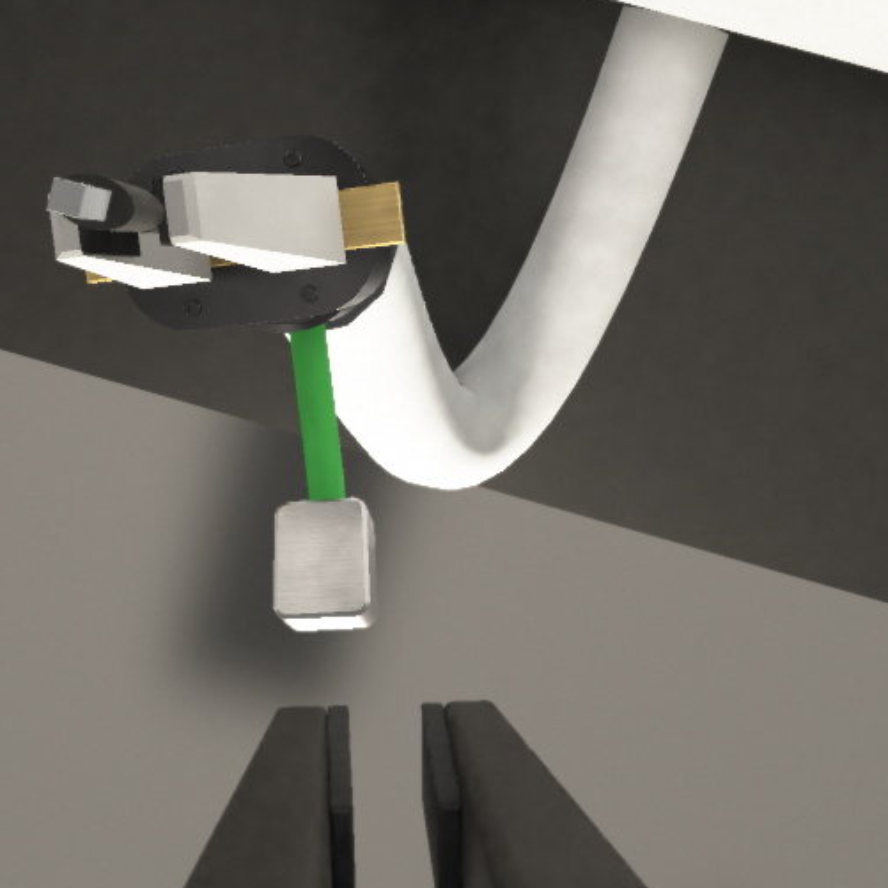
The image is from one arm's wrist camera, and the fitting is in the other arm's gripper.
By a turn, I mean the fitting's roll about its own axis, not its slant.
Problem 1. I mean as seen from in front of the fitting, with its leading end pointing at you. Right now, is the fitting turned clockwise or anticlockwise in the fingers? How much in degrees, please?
22° clockwise

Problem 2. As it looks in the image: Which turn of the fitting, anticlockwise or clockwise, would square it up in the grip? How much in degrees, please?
22° anticlockwise

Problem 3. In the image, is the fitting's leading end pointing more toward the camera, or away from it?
toward

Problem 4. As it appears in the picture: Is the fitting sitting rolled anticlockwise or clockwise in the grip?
clockwise

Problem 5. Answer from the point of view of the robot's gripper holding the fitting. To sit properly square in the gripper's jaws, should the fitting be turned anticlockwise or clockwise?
clockwise
